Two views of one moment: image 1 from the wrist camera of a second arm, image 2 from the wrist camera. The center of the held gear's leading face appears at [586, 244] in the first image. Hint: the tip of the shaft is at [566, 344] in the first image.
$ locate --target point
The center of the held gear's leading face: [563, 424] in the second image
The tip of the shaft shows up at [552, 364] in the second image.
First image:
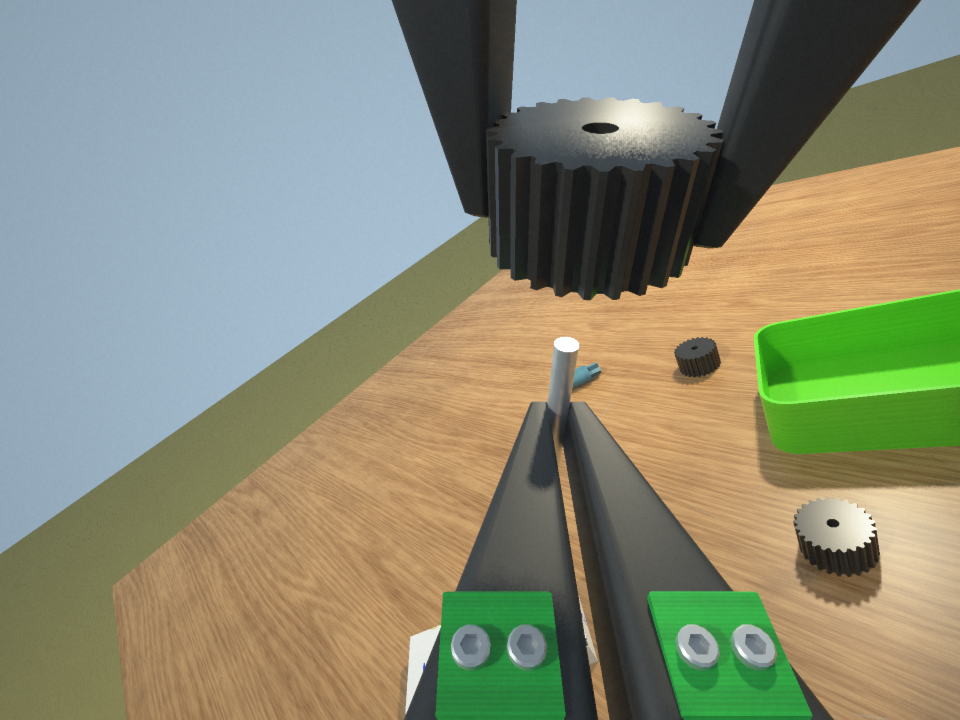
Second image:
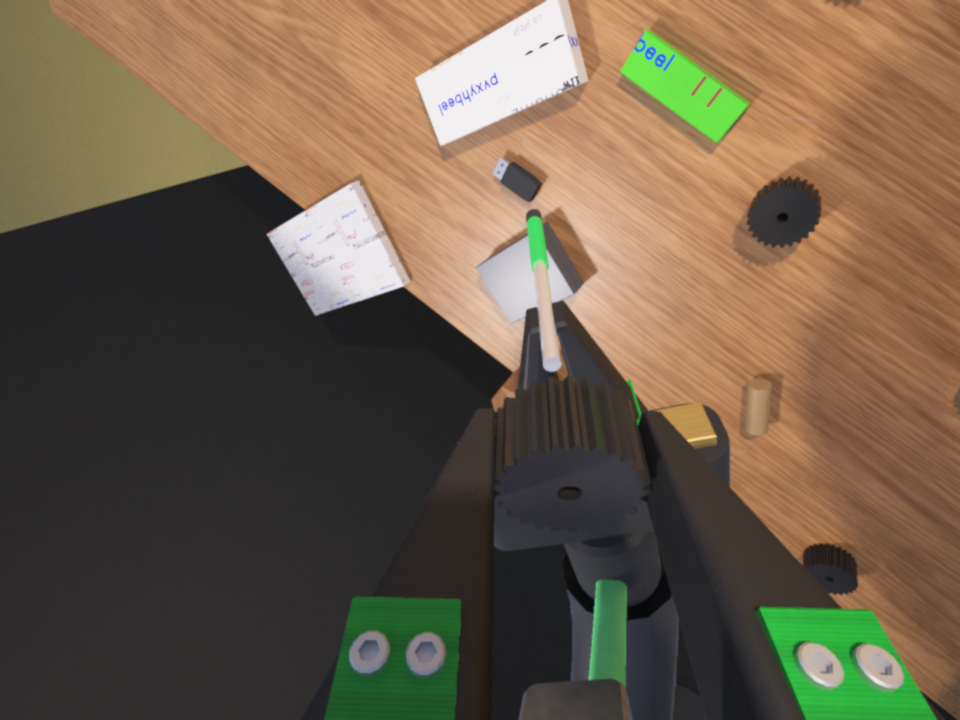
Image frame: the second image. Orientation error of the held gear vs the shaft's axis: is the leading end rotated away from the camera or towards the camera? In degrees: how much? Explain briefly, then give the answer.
Leading end at [563, 424]
20 mm back along its center line: [569, 492]
If it were straight, that would be at [572, 489]
The difference has a component of 2.8 px away from the camera
At about 2.63 px/mm, that's 2.8 / 2.63 = 1.1 mm
Its back end leans asin(1.1 / 20) = 3° that way, so its leading end points towards the camera
Answer: 3° towards

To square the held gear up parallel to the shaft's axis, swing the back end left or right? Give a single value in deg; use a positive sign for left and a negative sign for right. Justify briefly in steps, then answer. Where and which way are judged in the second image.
Leading end at [563, 424]
20 mm back along its center line: [569, 492]
If it were straight, that would be at [572, 489]
The difference has a component of 3.0 px left
At about 4.43 px/mm, that's 3.0 / 4.43 = 0.7 mm
Its back end leans asin(0.7 / 20) = 2° that way, so its leading end points right
Answer: -2

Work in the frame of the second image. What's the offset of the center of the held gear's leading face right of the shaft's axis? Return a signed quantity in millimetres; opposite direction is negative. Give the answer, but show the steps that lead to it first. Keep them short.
Leading end at [563, 424], shaft at [552, 364]
Gap along the axis ≈ 23.8 mm
Pushed straight on, it lands at [555, 365]
Its miss has a component of 3.2 px right
Scale that way ≈ 3.4 px/mm
Offset = 3.2 / 3.4 = 0.9 mm
Answer: 0.9

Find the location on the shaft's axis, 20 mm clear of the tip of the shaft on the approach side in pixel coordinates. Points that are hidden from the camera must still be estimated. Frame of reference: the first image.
[578, 261]

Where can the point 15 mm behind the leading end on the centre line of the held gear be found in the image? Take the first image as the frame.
[596, 161]

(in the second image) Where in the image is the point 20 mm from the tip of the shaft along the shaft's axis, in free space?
[558, 413]

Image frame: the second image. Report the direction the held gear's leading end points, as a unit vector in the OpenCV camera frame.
[0.06, -0.68, 0.73]

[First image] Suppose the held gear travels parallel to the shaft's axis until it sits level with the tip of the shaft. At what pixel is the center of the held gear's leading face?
[571, 346]

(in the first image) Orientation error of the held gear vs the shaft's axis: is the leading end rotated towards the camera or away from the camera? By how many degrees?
3° away
